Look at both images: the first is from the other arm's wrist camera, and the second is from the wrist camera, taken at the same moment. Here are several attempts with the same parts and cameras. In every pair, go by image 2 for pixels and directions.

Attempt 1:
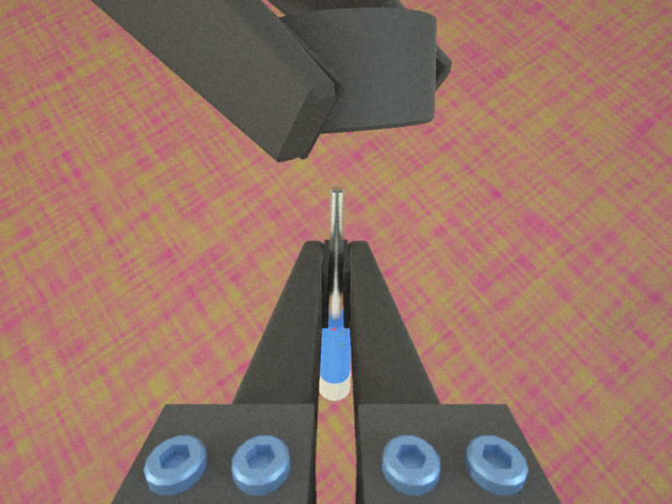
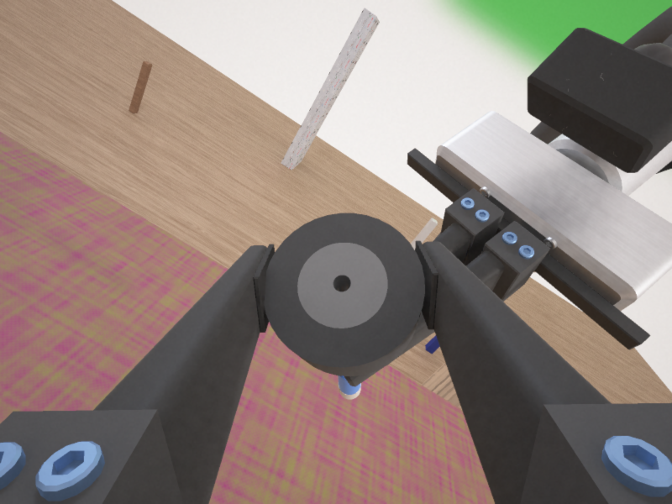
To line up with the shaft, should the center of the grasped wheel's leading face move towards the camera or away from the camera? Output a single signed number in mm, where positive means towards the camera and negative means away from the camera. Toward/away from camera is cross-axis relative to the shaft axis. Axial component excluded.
+1
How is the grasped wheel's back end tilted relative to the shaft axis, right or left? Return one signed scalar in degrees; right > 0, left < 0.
-5
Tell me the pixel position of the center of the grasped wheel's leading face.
(349, 304)
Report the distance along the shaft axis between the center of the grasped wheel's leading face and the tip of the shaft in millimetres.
16 mm

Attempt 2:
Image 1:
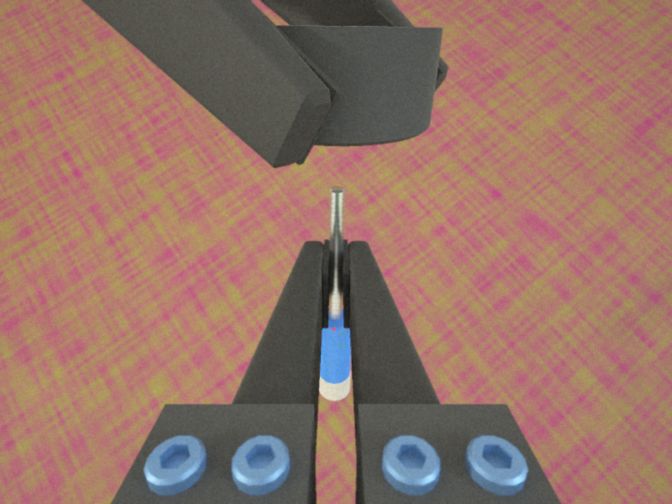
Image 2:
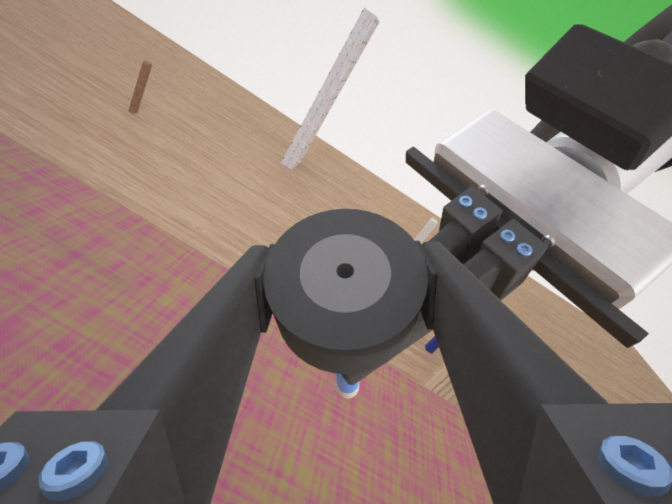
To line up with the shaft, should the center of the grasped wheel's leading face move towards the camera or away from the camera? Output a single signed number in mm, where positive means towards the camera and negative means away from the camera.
0
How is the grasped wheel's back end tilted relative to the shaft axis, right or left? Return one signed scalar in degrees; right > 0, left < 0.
0
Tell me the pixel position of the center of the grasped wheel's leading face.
(345, 304)
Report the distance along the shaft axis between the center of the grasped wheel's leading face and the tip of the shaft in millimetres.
17 mm

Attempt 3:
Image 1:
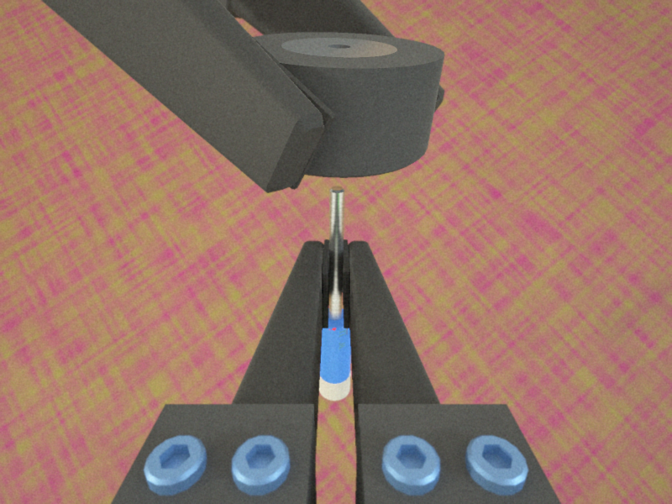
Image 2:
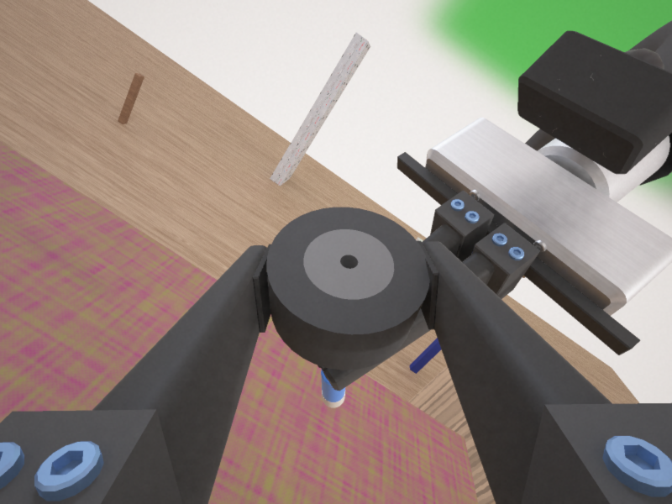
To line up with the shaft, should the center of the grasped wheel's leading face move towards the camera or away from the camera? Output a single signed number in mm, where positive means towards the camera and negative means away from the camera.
+1
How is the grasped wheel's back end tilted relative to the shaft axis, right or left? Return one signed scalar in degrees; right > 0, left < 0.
+4
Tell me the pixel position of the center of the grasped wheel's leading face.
(342, 303)
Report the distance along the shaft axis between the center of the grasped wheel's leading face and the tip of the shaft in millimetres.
13 mm

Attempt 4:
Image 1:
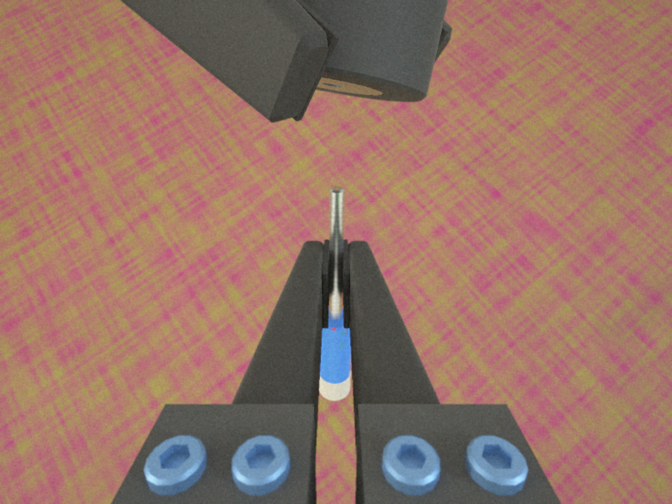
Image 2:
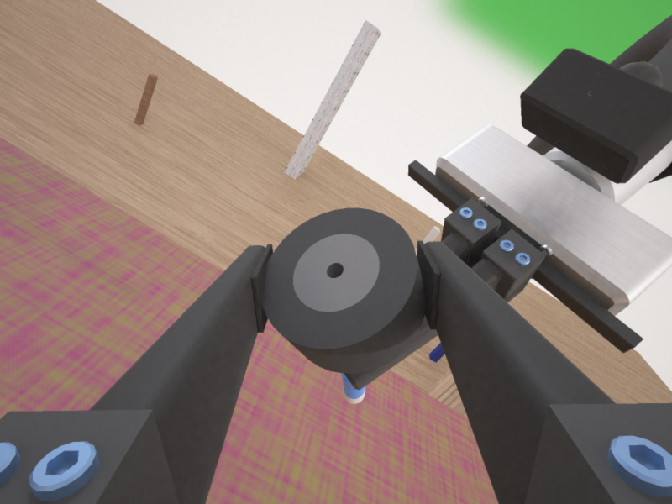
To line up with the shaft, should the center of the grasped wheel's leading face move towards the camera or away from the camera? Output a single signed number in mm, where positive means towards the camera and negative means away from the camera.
-1
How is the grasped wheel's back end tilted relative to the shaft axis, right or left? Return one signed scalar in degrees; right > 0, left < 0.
-15
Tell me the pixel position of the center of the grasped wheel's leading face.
(354, 303)
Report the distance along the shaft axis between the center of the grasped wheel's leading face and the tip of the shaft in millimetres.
25 mm
